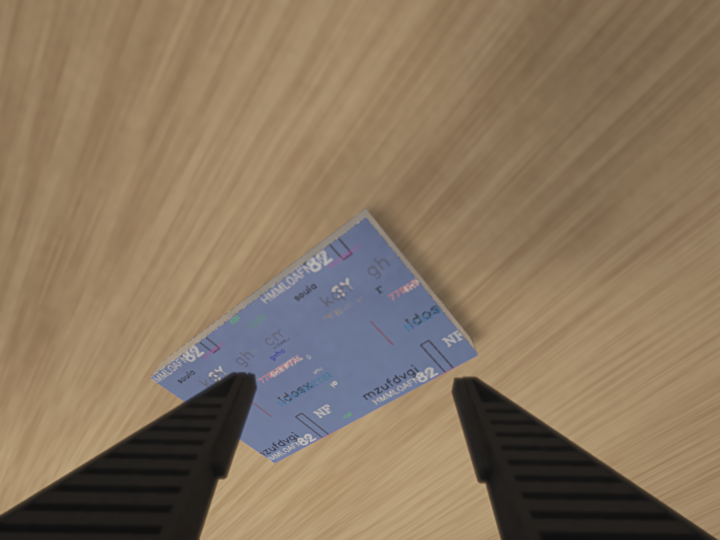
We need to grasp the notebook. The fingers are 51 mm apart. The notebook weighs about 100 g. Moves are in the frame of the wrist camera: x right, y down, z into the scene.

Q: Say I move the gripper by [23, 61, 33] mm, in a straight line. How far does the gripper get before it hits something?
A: All the way

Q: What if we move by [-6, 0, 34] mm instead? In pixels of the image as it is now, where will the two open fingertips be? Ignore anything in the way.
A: [266, 350] and [409, 353]

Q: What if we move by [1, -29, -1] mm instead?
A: [260, 268] and [457, 272]

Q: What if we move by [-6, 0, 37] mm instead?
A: [270, 348] and [410, 351]

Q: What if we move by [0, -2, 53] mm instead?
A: [294, 334] and [418, 337]

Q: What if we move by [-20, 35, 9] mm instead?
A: [195, 492] and [373, 494]

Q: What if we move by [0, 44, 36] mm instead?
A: [286, 469] and [426, 471]

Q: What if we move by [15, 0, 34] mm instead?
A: [325, 350] and [468, 352]

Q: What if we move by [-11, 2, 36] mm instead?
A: [255, 353] and [394, 356]
